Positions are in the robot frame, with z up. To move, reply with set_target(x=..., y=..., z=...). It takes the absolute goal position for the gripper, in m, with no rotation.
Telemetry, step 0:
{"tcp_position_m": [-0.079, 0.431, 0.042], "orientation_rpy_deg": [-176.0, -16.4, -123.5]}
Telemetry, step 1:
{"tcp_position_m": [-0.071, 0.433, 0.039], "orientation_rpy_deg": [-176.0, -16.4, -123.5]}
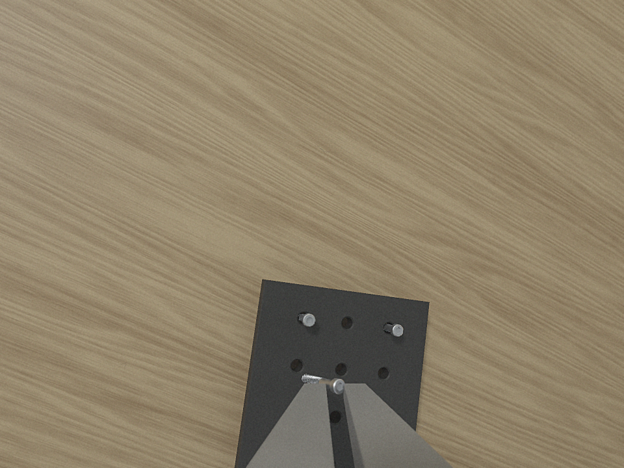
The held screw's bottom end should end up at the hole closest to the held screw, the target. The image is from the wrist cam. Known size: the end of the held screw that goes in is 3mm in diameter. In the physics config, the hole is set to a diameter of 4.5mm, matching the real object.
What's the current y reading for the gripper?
0.433
